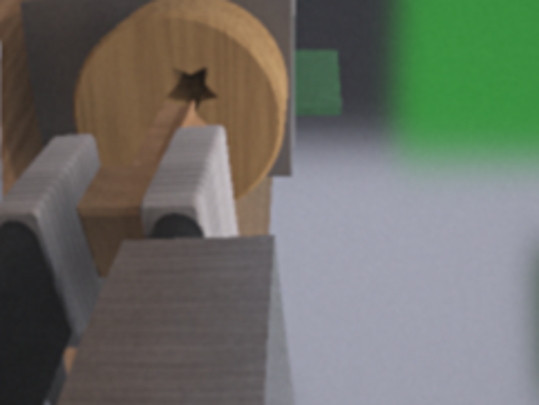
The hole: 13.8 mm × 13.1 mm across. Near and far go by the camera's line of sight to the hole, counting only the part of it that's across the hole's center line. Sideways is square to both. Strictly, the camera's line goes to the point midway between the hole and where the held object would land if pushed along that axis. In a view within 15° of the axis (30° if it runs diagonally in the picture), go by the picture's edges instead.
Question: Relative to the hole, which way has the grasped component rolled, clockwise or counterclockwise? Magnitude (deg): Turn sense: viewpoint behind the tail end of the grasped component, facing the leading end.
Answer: counterclockwise, 3 degrees

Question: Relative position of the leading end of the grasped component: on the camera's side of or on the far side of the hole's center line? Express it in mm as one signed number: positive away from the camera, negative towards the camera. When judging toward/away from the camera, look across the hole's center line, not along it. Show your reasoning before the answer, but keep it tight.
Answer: Leading end at (183, 118), hole at (191, 89)
Gap along the axis ≈ 12.2 mm
Pushed straight in, it lands at (192, 99)
Its miss has a component of 8.6 px away from the camera
Scale that way ≈ 3.73 px/mm
Offset = 8.6 / 3.73 = 2.3 mm
Final answer: 2.3

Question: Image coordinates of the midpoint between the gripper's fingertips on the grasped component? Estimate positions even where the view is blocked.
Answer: (146, 196)

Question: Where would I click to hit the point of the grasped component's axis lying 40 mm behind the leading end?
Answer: (136, 223)

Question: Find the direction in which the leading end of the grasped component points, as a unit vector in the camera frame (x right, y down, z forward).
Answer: [-0.07, -0.56, 0.83]

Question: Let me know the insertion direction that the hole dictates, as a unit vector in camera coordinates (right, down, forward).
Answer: [-0.10, -0.51, 0.86]
